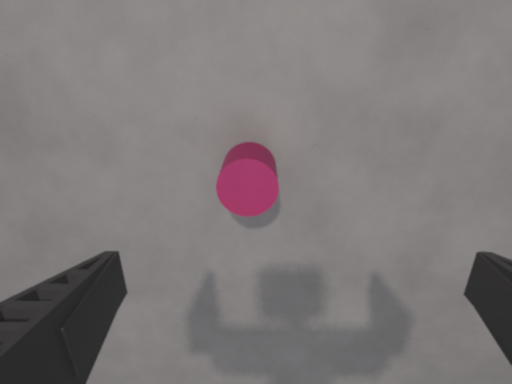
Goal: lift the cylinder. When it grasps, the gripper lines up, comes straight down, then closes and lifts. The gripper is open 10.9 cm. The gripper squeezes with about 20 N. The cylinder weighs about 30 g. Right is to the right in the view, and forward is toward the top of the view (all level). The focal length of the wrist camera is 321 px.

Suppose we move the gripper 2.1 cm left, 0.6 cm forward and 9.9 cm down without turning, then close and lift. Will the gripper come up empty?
No
